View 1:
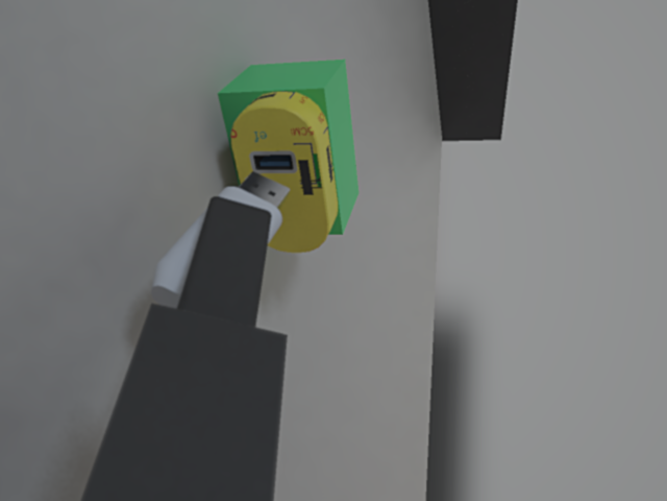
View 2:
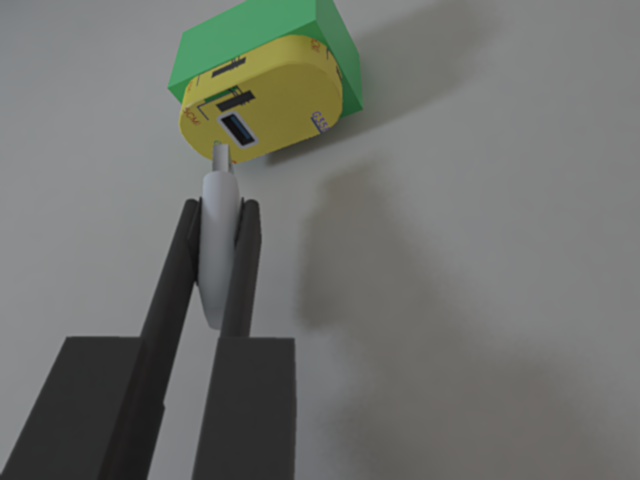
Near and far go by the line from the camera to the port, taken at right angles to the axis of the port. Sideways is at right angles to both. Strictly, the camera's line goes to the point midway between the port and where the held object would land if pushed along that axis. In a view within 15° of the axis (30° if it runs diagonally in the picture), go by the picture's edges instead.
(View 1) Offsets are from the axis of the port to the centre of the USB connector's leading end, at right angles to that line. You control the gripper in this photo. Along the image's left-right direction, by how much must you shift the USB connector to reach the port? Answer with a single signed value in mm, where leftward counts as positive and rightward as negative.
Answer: +2.9 mm
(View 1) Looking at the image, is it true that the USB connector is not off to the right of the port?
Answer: No
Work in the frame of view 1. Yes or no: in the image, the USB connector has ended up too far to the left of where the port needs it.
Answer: No
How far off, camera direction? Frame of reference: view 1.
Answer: 3.1 mm too close to the camera.
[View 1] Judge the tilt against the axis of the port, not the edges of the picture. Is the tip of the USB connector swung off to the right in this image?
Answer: Yes.
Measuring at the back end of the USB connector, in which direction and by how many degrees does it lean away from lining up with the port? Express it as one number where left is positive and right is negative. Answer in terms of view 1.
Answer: +2.4°
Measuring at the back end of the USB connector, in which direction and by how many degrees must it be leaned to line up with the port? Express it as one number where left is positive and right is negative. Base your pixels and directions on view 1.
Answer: -2.4°
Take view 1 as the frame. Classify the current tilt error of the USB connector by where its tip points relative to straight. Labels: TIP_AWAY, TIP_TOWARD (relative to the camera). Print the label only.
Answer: TIP_TOWARD
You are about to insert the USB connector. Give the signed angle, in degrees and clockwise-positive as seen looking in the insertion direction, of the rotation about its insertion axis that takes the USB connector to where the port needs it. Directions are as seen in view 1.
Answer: -26.9°
